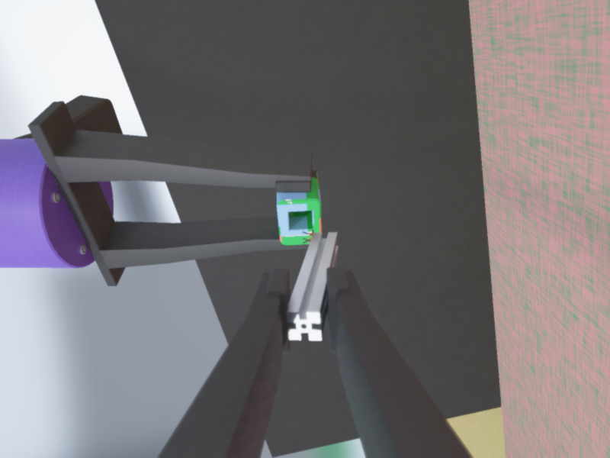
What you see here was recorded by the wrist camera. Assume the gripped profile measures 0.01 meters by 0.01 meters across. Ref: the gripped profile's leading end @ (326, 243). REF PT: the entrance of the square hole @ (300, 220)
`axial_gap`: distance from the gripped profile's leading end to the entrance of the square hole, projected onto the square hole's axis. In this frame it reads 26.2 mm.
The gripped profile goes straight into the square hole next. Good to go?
No. Tilt the gripped profile's back end 10° right and 19° away from the camera, pivoting on its tip. Roll it 4° clockwise, as seen from its back end. Shift the gripped profile 11 mm left and 9 mm away from the camera. Then slide it straight in.
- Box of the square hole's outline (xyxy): [288, 210, 313, 230]
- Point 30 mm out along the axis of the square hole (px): (303, 265)
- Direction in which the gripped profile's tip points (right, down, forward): [0.16, -0.39, 0.91]
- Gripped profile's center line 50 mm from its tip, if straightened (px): (338, 344)
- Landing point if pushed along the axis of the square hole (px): (321, 205)
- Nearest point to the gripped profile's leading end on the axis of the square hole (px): (302, 259)
